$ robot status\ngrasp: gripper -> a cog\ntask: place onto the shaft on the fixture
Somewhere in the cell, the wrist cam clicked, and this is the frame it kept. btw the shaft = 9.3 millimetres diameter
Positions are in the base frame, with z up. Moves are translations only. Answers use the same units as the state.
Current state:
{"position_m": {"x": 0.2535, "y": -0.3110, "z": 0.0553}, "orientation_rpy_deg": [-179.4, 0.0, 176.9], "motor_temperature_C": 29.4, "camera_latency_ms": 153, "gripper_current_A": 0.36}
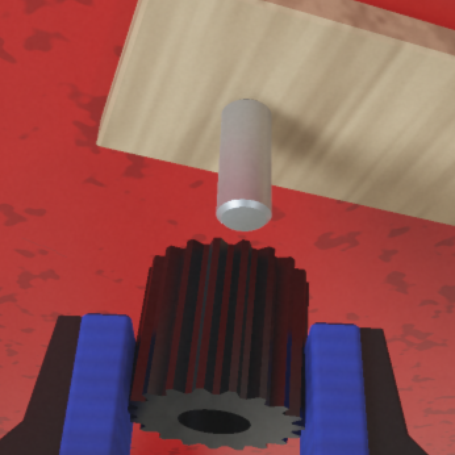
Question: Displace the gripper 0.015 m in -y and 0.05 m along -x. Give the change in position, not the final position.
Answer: {"x": -0.0500, "y": -0.0150, "z": 0.0000}
